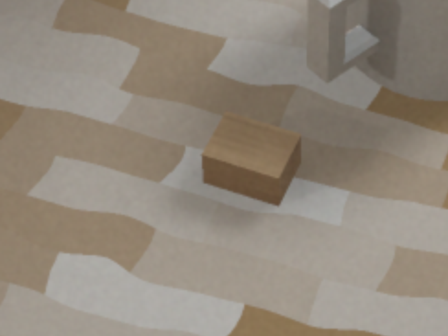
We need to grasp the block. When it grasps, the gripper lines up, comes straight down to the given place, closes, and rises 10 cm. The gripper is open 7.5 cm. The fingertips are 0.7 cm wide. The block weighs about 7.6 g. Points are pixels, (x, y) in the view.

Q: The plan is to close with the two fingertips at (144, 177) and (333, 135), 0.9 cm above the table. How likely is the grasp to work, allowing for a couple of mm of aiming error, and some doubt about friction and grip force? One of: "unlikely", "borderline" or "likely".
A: borderline
